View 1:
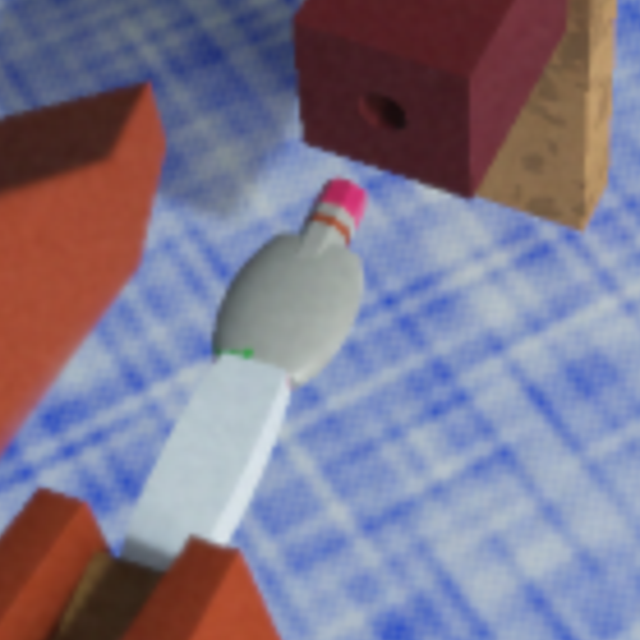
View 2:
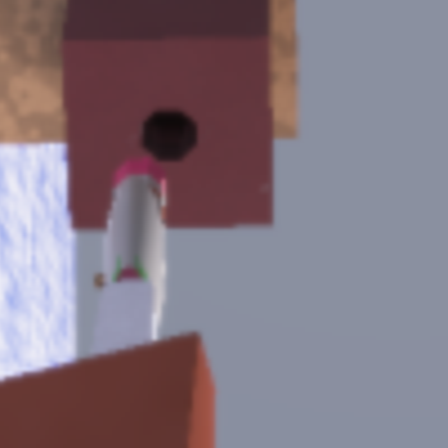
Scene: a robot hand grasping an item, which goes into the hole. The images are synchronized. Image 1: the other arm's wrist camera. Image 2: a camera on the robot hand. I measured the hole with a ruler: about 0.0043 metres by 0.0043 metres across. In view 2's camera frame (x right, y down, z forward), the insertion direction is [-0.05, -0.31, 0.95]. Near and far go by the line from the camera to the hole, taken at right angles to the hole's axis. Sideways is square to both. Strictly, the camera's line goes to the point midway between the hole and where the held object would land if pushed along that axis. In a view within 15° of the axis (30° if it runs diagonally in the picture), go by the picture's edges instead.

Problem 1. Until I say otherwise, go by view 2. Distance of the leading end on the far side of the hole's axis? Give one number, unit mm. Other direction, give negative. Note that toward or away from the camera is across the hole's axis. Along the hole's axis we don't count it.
+0.3

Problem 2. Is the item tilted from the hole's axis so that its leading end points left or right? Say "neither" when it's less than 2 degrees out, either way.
neither

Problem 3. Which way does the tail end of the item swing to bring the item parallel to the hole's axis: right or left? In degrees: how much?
0.3 degrees left

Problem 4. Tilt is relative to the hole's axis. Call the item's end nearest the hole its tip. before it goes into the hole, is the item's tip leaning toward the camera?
yes
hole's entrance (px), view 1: [382, 112]
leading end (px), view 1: [346, 192]
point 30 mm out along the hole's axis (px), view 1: [217, 388]
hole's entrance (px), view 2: [169, 135]
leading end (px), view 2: [140, 179]
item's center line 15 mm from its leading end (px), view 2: [133, 284]
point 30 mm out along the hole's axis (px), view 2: [157, 320]
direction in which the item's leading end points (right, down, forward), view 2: [-0.05, -0.37, 0.93]
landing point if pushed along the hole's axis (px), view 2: [143, 137]
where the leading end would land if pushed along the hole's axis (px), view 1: [384, 127]

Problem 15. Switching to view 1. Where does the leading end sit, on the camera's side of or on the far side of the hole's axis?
far side

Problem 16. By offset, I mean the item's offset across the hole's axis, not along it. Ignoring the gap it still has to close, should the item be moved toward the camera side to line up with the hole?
Yes

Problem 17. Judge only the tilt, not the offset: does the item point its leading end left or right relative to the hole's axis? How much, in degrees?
3.6 degrees left
